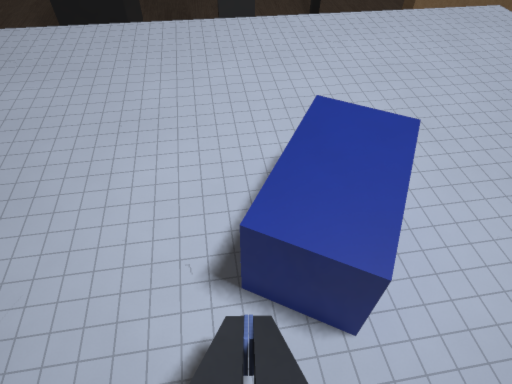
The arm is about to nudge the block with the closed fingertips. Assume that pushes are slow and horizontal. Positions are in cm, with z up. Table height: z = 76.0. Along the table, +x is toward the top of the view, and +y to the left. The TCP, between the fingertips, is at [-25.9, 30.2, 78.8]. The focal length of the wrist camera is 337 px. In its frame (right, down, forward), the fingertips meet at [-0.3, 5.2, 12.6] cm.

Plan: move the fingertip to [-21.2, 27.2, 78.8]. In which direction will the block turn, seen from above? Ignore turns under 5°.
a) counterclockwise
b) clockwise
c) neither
c
